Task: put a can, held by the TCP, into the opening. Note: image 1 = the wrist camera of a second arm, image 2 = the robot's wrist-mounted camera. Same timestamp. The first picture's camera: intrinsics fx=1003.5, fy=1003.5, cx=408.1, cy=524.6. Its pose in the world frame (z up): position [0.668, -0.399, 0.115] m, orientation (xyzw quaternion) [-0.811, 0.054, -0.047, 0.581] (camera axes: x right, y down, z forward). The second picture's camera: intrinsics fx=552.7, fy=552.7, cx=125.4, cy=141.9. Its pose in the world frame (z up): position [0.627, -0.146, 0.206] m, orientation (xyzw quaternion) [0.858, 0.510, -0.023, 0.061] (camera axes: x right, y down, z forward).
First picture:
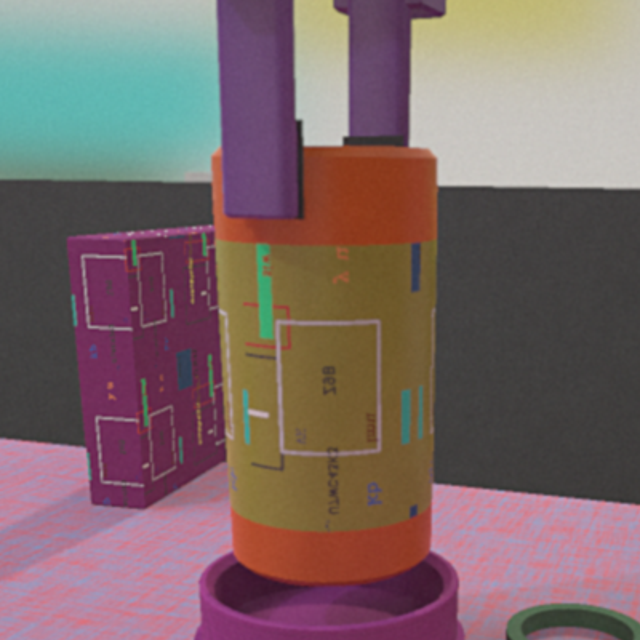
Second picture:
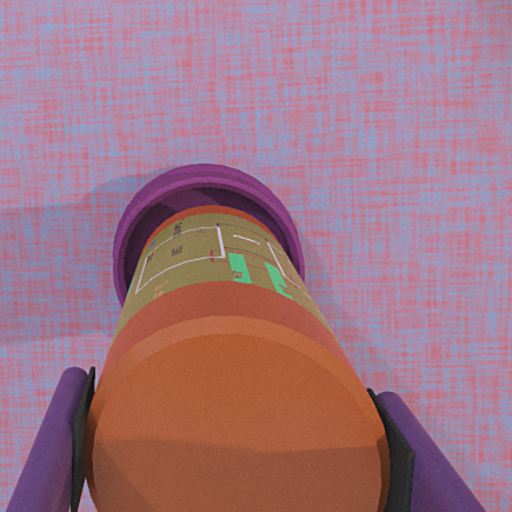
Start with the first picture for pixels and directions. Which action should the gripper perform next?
It's lined up and straight, so push it straight in.
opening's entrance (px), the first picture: (330, 574)
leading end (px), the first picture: (332, 551)
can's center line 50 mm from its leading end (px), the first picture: (328, 348)
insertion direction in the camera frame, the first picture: [-0.01, 0.95, 0.32]
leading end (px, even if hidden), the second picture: (212, 278)
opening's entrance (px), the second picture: (207, 271)
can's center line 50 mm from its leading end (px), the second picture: (219, 347)
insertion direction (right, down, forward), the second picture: [0.10, -0.08, 0.99]
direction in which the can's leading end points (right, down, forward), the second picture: [0.12, -0.08, 0.99]
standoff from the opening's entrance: 5.8 mm
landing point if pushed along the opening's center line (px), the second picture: (211, 272)
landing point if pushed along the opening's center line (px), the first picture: (333, 572)

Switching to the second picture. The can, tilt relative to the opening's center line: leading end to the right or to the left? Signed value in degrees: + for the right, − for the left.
1.1
